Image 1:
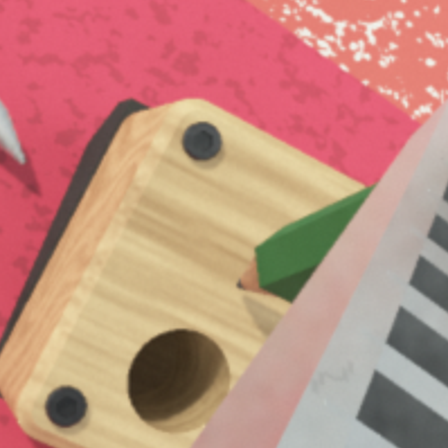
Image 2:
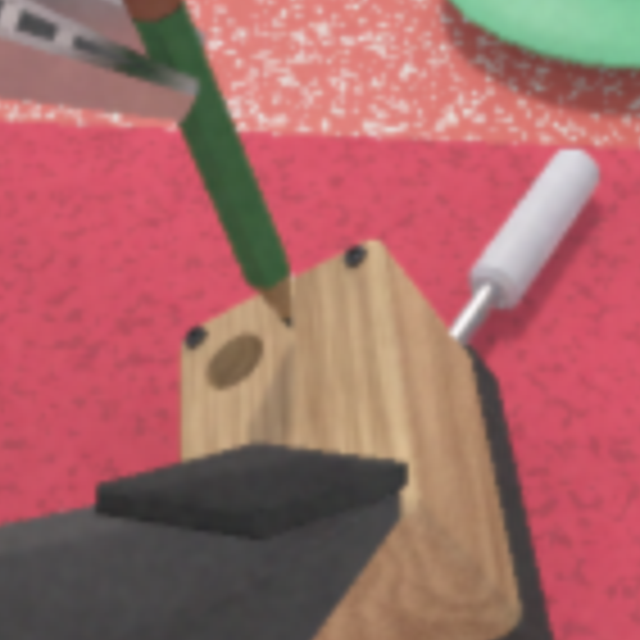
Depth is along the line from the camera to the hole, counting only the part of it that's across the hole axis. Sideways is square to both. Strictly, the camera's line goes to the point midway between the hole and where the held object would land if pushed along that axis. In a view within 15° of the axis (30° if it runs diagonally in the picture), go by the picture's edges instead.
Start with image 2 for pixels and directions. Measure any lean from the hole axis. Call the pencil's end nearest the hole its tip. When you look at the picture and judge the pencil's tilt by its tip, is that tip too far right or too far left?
The tip is too far left.
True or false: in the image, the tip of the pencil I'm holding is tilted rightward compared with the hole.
False
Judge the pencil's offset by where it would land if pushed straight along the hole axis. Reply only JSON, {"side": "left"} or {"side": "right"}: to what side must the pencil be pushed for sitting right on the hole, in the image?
{"side": "left"}
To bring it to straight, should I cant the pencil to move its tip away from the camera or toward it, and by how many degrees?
Tip toward the camera, 9.0°
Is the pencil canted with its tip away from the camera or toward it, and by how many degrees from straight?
Tip away from the camera, 9.0°
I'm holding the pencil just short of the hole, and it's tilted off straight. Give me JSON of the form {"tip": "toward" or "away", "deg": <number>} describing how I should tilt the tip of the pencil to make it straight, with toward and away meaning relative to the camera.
{"tip": "toward", "deg": 9.0}
